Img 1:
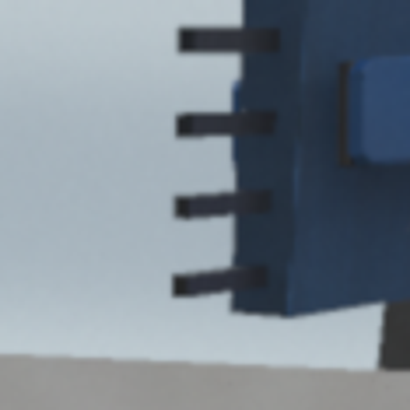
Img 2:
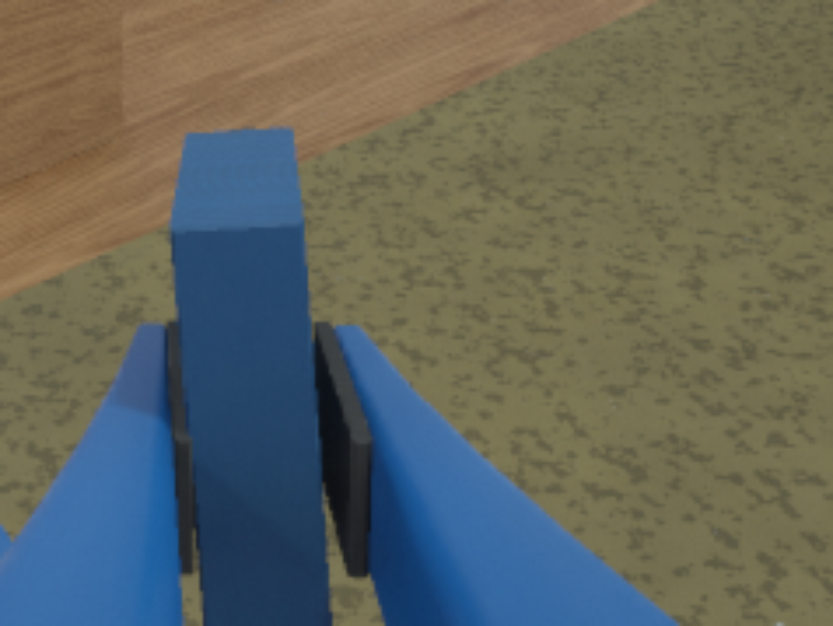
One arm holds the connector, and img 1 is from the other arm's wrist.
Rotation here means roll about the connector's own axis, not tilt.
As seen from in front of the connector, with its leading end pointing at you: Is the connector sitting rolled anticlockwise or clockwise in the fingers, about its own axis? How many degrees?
5° clockwise

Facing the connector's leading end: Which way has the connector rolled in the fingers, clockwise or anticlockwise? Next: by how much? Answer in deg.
5° clockwise
